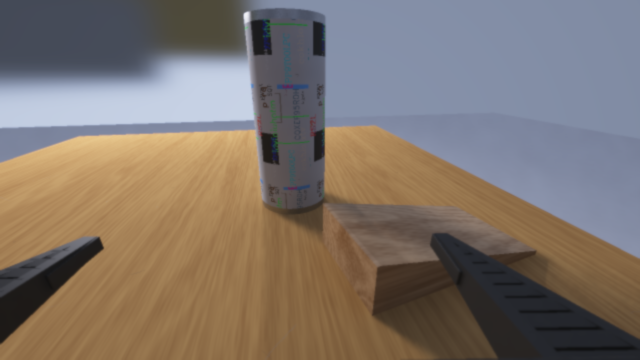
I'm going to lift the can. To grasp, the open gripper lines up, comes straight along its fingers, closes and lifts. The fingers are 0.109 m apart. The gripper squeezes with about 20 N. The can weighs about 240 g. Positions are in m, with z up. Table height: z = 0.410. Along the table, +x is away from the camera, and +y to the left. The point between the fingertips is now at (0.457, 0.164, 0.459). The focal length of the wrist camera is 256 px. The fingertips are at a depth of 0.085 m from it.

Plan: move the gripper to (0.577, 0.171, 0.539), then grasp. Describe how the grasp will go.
It's held firmly, and lifts cleanly.

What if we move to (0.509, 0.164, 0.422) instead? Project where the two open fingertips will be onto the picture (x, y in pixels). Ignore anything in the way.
(194, 240) and (384, 238)

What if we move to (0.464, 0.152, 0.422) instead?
(173, 307) and (437, 303)

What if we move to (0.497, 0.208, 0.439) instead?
(89, 227) and (304, 225)

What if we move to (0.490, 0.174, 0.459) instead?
(136, 197) and (379, 196)

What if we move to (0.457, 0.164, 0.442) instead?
(118, 281) and (423, 277)
